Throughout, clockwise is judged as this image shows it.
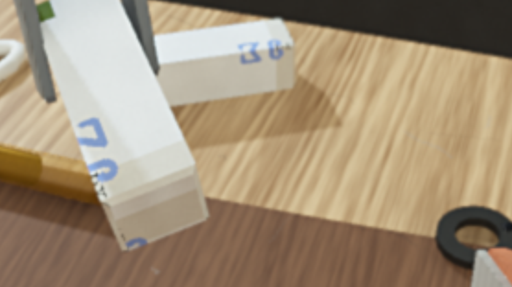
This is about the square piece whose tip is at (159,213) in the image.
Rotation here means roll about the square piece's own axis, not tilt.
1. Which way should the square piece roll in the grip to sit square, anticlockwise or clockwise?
clockwise
